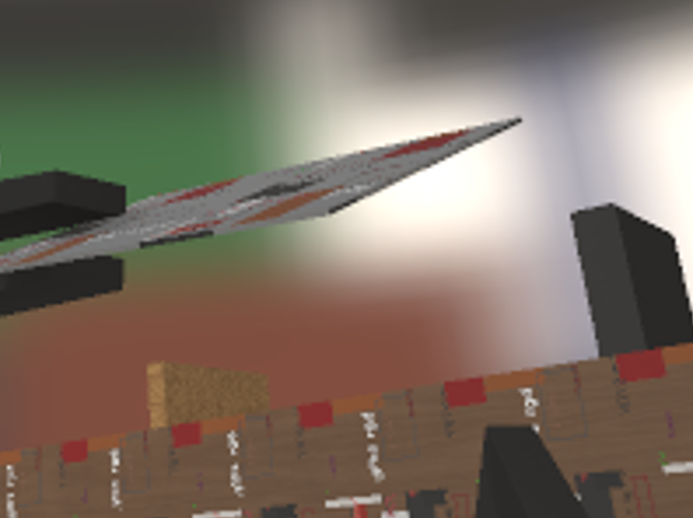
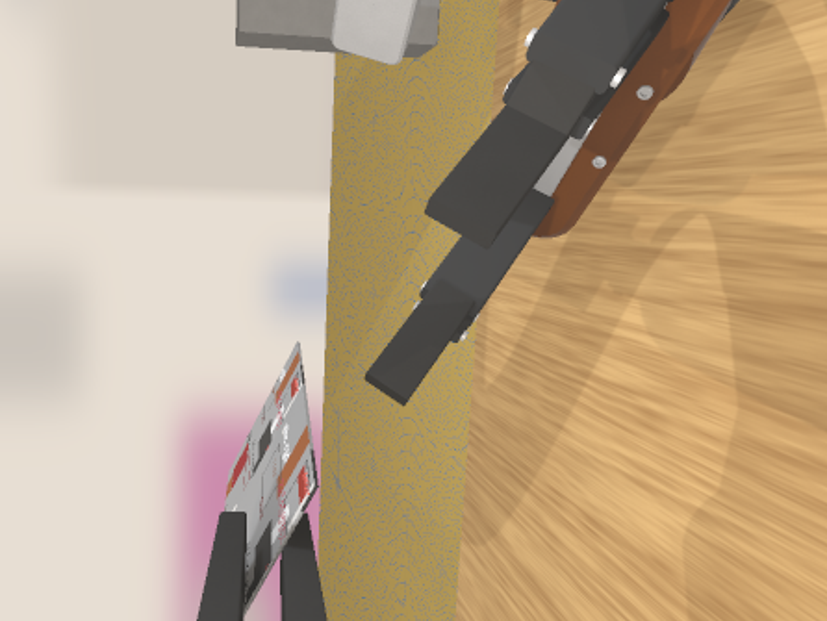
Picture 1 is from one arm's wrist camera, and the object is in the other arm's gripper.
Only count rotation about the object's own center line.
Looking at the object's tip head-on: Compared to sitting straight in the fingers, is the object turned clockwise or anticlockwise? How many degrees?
Anticlockwise, 24.8°

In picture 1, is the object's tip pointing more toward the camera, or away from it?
Toward

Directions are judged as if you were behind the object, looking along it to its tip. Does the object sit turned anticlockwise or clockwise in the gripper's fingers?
Clockwise
